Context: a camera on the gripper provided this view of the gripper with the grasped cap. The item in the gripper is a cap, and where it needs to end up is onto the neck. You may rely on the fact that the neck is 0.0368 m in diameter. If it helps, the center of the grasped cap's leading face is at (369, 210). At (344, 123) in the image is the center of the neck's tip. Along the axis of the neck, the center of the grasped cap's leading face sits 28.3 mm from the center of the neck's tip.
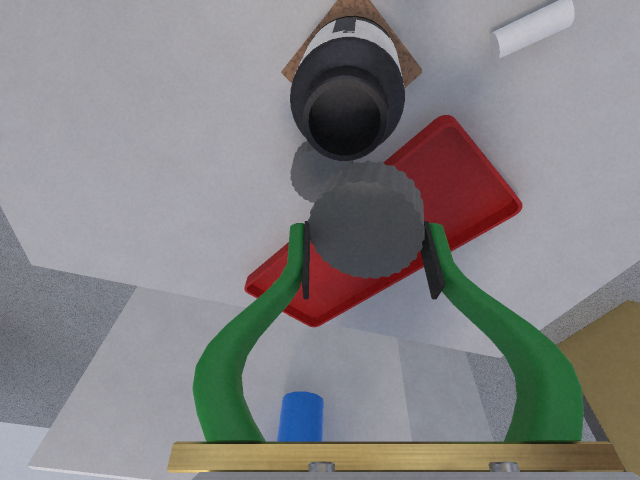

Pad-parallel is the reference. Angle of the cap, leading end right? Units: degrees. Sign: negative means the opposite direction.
14

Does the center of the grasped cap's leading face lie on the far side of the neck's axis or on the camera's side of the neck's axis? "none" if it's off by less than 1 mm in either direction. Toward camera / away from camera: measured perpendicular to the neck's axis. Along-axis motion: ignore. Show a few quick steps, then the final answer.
Leading end at (369, 210), neck at (344, 123)
Gap along the axis ≈ 28.3 mm
Pushed straight on, it lands at (368, 171)
Its miss has a component of 47.8 px away from the camera
Scale that way ≈ 2.05 px/mm
Offset = 47.8 / 2.05 = 23.3 mm
Answer: far side

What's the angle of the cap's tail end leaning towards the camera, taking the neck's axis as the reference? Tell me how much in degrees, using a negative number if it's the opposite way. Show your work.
Leading end at (369, 210)
10 mm back along its center line: (366, 223)
If it were straight, that would be at (369, 227)
The difference has a component of 3.4 px towards the camera
At about 1.93 px/mm, that's 3.4 / 1.93 = 1.8 mm
Its tail end leans asin(1.8 / 10) = 10° that way, so its leading end points away from the camera
Answer: 10

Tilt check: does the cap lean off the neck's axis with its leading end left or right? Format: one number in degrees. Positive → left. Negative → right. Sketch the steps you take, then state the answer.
Leading end at (369, 210)
10 mm back along its center line: (366, 223)
If it were straight, that would be at (369, 227)
The difference has a component of 3.5 px left
At about 2.64 px/mm, that's 3.5 / 2.64 = 1.3 mm
Its tail end leans asin(1.3 / 10) = 7° that way, so its leading end points right
Answer: -7
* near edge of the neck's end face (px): (344, 78)
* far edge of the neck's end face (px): (343, 160)
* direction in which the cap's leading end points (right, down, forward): [0.24, -0.57, 0.79]
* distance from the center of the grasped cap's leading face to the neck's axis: 26.2 mm
